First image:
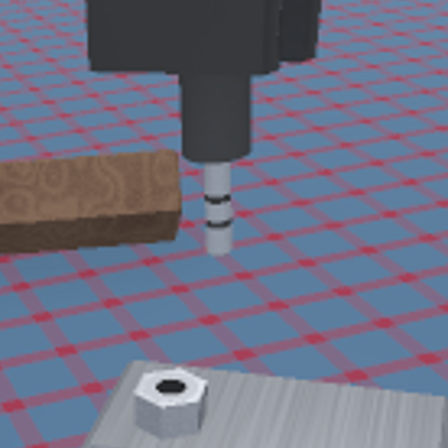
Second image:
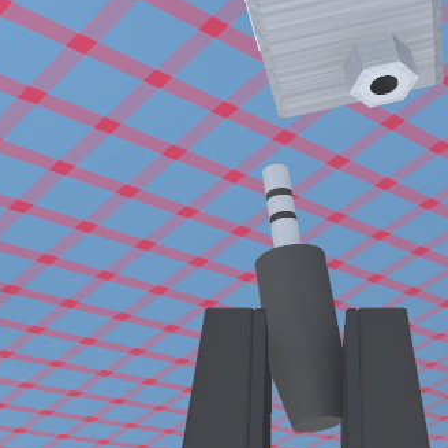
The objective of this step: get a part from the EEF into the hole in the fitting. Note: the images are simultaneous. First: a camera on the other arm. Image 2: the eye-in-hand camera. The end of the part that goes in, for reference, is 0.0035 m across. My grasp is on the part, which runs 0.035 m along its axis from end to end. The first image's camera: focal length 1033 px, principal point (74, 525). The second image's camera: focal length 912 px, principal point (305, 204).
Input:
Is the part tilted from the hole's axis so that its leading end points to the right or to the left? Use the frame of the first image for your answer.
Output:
right

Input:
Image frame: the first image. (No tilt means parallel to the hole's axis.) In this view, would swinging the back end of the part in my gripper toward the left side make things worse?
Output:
Yes

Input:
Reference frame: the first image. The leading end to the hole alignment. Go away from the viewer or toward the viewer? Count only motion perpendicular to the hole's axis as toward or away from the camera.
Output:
toward

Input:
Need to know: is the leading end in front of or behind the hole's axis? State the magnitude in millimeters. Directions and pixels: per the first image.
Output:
16.6 mm behind

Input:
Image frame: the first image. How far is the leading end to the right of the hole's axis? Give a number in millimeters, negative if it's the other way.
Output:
6.1

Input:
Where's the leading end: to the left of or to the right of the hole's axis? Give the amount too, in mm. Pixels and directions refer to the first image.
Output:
6.1 mm right

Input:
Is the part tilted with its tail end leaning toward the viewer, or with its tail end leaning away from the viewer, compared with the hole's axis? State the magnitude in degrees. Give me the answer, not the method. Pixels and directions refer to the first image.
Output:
2 degrees away

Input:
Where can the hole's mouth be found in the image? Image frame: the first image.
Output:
(170, 387)

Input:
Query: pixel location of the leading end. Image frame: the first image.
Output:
(219, 253)

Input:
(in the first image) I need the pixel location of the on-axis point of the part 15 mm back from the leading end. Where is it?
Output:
(216, 144)

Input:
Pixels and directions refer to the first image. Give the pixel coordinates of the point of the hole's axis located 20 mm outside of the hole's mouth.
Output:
(172, 247)

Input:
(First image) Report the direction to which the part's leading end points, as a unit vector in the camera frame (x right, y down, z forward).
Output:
[0.11, 0.80, 0.60]

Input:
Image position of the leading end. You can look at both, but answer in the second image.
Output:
(274, 167)

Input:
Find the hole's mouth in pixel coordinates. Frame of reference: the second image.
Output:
(384, 85)

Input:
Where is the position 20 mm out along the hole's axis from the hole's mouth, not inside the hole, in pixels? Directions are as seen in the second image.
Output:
(415, 199)

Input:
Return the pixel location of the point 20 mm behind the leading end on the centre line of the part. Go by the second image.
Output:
(297, 303)

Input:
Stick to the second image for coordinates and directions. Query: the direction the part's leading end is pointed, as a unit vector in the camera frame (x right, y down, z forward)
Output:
[-0.16, -0.86, 0.48]

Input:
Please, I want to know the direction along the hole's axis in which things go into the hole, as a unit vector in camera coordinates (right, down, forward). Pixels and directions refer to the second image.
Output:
[-0.16, -0.83, 0.54]

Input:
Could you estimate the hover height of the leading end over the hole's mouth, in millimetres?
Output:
11.8

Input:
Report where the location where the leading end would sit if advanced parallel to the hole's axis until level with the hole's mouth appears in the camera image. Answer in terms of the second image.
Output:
(262, 100)

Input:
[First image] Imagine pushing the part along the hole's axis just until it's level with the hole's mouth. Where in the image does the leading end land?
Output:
(216, 329)

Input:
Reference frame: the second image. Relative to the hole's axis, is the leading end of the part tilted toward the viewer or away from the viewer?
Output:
toward
